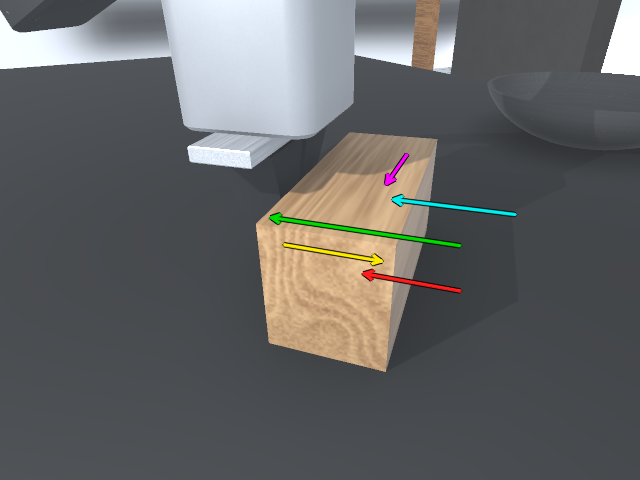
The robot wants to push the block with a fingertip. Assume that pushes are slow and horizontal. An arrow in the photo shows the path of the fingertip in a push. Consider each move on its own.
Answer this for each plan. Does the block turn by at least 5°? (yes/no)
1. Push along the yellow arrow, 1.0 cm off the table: no
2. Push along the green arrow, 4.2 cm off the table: yes
